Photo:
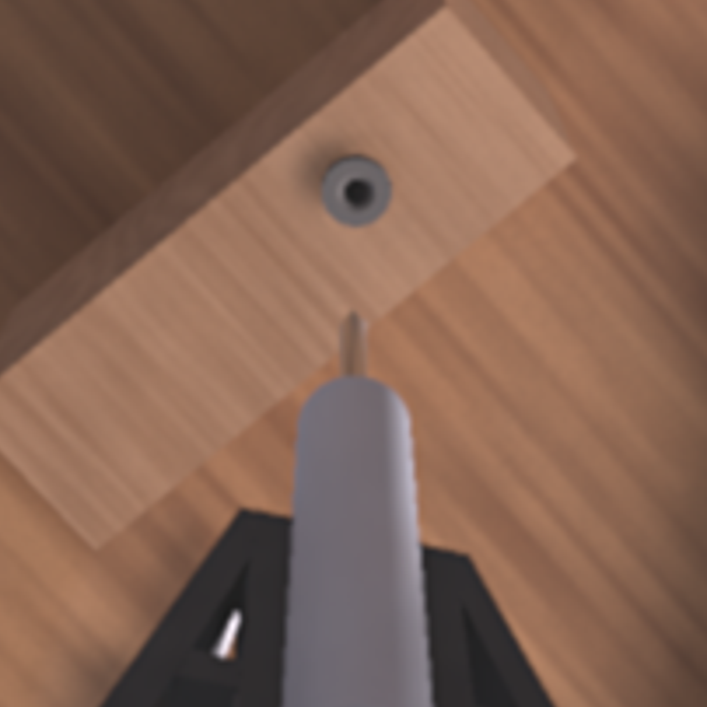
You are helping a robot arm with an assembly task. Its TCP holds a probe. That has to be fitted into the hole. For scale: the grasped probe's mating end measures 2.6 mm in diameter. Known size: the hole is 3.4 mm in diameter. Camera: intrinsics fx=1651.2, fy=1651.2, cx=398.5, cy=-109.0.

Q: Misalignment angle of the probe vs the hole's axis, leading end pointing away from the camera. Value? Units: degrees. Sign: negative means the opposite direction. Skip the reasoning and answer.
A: 0
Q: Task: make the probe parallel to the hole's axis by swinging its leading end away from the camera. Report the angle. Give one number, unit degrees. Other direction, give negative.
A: 0
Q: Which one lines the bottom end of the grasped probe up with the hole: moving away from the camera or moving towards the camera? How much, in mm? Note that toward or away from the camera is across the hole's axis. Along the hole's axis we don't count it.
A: towards, 2.2 mm
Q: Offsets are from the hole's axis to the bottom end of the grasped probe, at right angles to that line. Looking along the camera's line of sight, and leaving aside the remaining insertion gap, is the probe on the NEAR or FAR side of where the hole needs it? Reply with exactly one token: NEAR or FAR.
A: FAR
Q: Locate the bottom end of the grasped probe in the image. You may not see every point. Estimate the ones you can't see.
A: (352, 311)
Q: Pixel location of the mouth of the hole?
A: (356, 193)
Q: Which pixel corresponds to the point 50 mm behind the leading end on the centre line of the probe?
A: (354, 596)
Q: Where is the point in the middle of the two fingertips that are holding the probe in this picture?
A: (349, 556)
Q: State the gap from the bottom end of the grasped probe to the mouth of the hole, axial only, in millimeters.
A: 29.8 mm
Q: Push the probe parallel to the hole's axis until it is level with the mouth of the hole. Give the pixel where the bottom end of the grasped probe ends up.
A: (352, 211)
